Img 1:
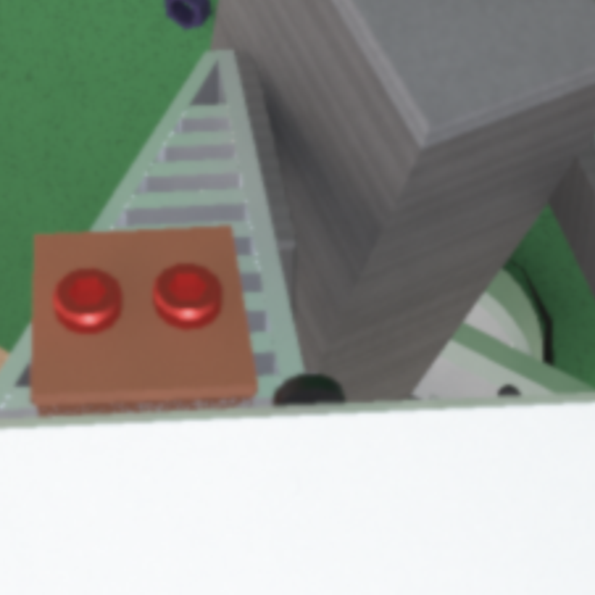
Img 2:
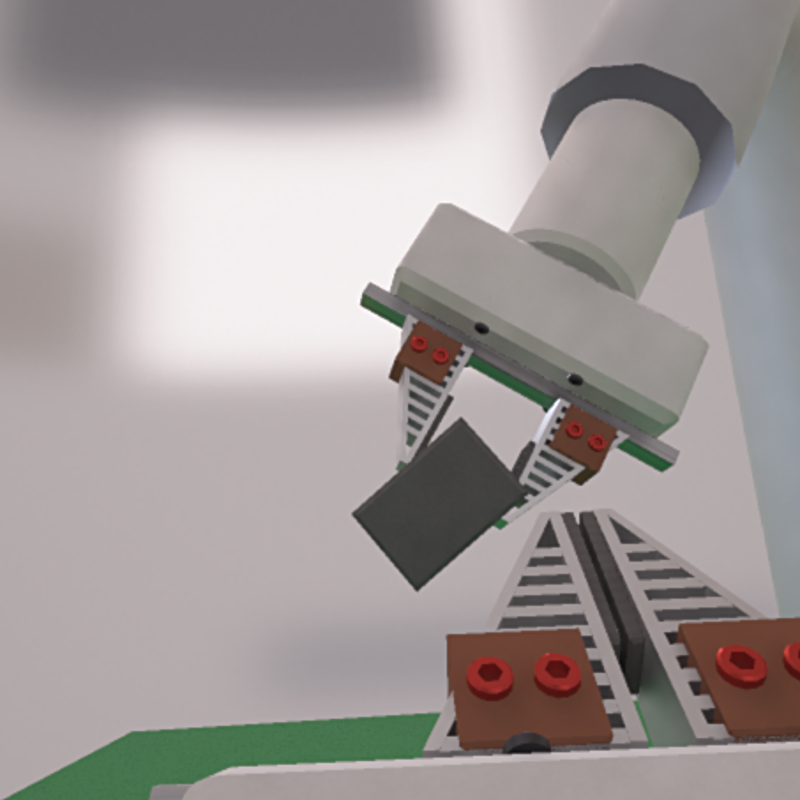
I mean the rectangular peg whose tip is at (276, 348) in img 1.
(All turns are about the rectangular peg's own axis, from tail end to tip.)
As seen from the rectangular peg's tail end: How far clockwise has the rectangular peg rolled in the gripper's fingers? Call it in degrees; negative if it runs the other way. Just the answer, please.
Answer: -19
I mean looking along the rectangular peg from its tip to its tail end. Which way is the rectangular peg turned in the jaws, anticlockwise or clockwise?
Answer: Clockwise
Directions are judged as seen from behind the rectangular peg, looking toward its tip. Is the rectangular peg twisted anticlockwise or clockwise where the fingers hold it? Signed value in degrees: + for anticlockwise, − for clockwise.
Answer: 19
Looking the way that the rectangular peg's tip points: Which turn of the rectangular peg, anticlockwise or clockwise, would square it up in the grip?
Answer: Clockwise
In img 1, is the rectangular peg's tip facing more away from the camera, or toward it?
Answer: Away
